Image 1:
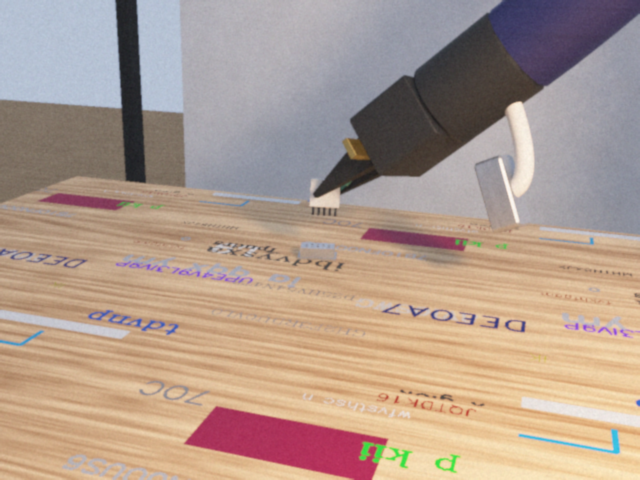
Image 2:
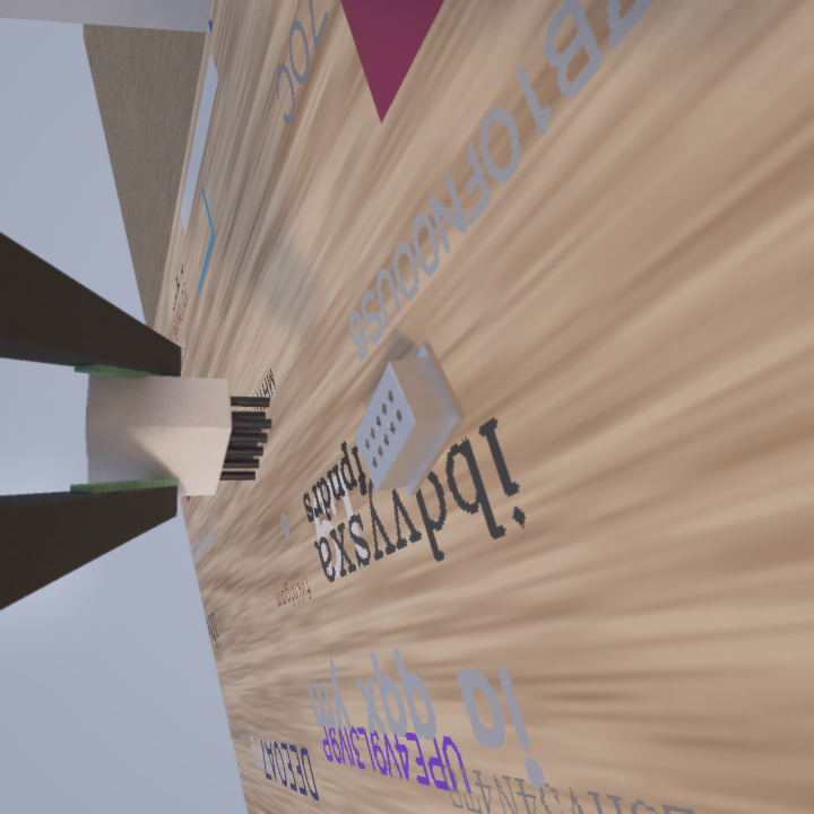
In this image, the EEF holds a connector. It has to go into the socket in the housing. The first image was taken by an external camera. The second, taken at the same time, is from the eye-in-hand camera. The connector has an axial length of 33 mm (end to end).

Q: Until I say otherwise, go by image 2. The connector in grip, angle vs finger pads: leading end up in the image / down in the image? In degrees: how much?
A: 0°

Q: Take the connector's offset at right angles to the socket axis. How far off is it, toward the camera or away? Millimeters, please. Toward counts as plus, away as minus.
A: +4.3 mm

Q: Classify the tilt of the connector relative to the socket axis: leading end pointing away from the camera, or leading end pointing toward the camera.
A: Toward

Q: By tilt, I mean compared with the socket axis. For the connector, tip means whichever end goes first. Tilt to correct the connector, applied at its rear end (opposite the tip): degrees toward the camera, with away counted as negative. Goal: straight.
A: 5°

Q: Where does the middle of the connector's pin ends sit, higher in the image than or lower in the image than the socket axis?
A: Higher

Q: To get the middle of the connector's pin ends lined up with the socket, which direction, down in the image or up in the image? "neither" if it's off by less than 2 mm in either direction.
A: Down

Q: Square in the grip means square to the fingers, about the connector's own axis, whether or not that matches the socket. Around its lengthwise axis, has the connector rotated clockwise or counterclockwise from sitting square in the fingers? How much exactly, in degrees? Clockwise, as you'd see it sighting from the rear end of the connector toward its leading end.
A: 32° counterclockwise

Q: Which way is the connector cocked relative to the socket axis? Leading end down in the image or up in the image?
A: Down

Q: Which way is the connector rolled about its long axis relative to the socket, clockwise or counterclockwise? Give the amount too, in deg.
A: 0°
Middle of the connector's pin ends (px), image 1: [324, 215]
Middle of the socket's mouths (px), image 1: [317, 245]
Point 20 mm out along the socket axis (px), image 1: [318, 224]
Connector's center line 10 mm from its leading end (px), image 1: [324, 204]
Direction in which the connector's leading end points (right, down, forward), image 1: [-0.06, 0.99, 0.11]
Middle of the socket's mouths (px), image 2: [381, 430]
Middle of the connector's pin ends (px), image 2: [261, 440]
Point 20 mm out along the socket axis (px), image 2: [298, 446]
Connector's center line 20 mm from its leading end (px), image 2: [159, 439]
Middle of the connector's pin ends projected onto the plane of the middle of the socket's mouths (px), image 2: [387, 418]
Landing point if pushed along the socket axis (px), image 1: [323, 245]
